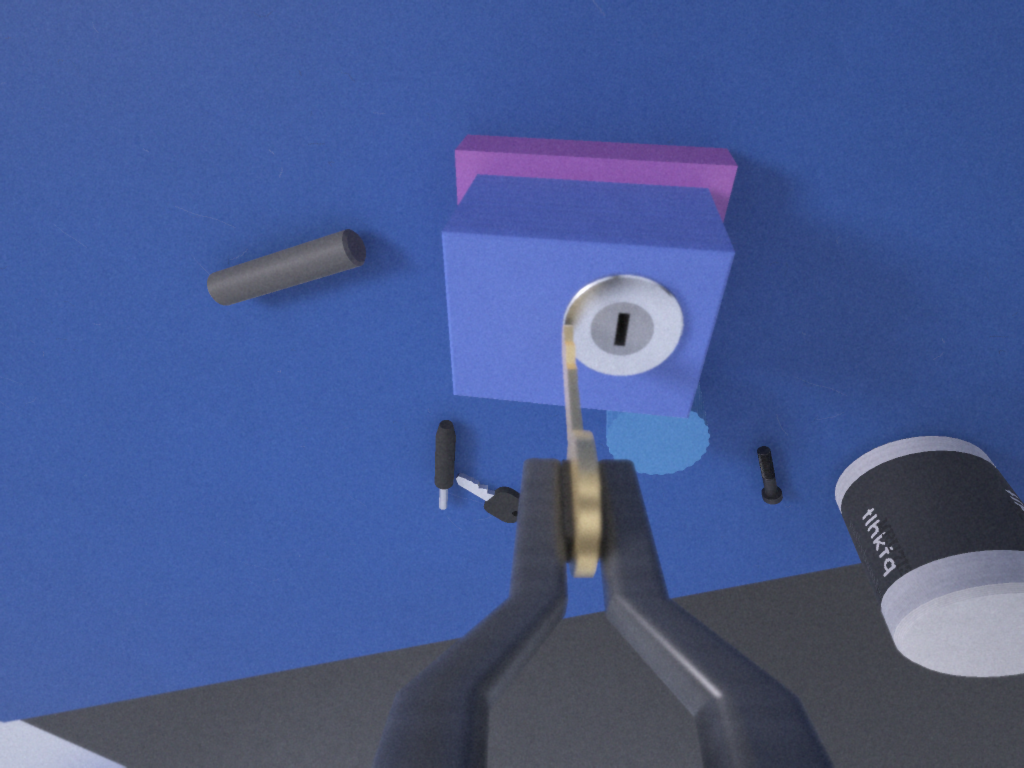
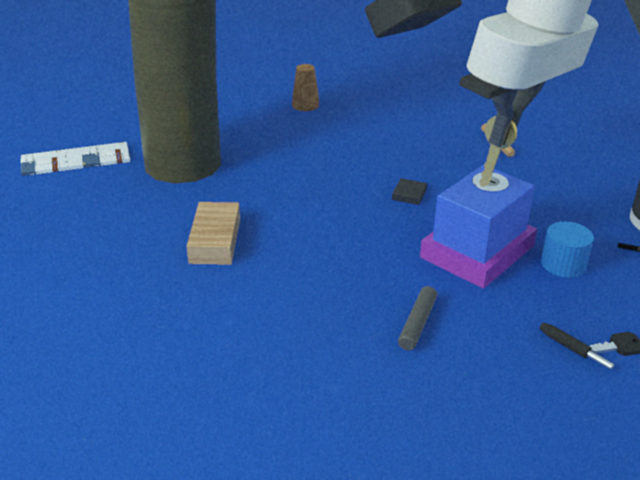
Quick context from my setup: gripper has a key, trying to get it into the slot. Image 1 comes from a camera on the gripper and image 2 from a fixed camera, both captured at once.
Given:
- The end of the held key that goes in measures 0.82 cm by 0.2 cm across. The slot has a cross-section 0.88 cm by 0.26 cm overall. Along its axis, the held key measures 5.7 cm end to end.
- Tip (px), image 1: [566, 329]
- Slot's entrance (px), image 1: [621, 329]
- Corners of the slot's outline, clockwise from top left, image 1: [618, 312], [630, 313], [625, 346], [613, 345]
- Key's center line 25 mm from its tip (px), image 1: [573, 411]
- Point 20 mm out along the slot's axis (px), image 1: [623, 384]
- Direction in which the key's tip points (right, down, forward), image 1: [0.01, -0.71, 0.70]
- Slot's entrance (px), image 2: [490, 181]
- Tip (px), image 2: [482, 186]
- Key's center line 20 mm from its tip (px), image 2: [490, 162]
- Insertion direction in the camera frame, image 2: [-0.01, 0.82, 0.58]
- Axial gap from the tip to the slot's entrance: 1.3 mm
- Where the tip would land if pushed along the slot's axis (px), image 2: [481, 187]
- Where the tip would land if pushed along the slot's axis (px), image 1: [567, 326]
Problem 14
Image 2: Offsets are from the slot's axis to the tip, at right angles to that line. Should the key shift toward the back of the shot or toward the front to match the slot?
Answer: Toward the back
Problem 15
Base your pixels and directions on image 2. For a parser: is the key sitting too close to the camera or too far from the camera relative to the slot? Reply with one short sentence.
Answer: It is too close to the camera.
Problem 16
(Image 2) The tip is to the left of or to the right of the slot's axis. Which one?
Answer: Left
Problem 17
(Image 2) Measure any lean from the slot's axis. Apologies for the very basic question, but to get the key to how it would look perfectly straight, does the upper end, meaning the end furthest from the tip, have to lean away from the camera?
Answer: No
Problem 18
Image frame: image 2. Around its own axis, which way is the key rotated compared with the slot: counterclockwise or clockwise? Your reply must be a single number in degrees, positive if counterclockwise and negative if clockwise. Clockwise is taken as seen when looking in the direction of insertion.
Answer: 0
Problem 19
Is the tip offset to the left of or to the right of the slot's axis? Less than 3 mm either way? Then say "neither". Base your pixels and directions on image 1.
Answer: Left
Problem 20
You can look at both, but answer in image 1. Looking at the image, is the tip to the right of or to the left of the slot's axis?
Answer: Left
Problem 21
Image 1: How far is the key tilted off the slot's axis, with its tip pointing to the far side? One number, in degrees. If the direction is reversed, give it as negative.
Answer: -8
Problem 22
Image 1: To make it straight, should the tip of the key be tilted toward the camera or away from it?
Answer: The tip should be tilted 8° away from the camera.
